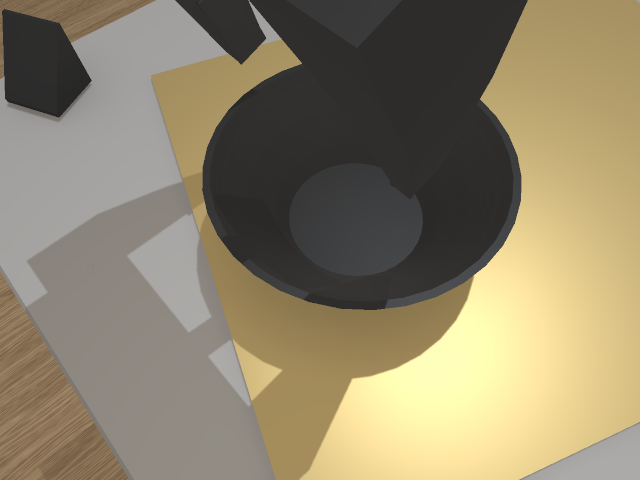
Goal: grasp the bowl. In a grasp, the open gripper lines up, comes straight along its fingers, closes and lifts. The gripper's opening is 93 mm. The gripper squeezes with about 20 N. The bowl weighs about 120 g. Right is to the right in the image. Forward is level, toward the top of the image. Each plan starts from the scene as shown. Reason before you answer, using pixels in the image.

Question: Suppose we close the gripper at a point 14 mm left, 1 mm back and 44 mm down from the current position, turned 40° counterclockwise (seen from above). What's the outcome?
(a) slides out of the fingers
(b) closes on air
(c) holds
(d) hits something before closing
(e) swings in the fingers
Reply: Open fingertips: (206, 163) and (390, 180)
Their height above the table: 28 mm
Way in: clear.
The fingers overlap it by 25 mm from their tips.
Width at the pads: 19 mm
Once gripped, the pads press on it about 20° from head-on.
Weight: about 120 g
Center of mass: (356, 197)
That's more twist than the pads can resist.
Answer: e

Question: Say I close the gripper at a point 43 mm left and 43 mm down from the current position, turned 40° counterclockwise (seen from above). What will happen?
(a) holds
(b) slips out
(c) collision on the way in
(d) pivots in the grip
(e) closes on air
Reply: Open fingertips: (150, 161) and (332, 178)
Their height above the table: 28 mm
Way in: clear.
The fingers overlap it by 24 mm from their tips.
Width at the pads: 18 mm
Once gripped, the pads press on it about 20° from head-on.
Weight: about 120 g
Center of mass: (356, 197)
That's more twist than the pads can resist.
Answer: d
